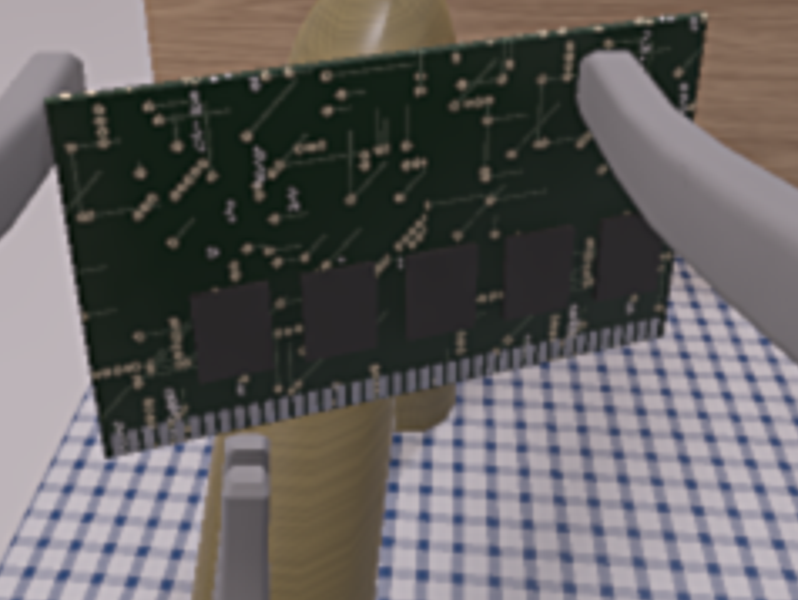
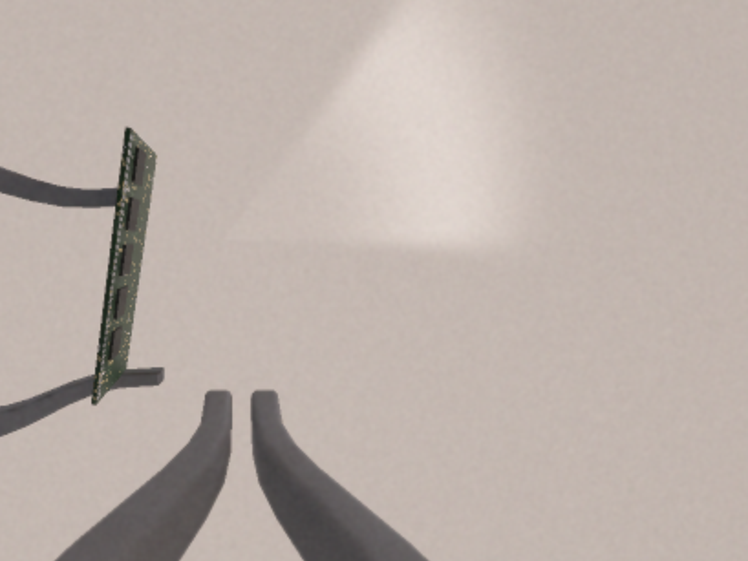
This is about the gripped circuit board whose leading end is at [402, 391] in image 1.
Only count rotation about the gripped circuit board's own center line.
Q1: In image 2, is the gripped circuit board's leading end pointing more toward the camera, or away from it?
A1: toward

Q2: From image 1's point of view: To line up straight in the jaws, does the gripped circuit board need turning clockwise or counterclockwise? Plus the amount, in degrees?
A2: 16 deg clockwise

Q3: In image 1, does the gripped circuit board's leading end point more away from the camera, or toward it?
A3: away

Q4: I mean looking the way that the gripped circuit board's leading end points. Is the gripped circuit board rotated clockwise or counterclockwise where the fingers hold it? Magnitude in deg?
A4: 16 deg counterclockwise

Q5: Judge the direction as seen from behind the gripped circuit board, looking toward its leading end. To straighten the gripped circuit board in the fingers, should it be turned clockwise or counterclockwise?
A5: clockwise
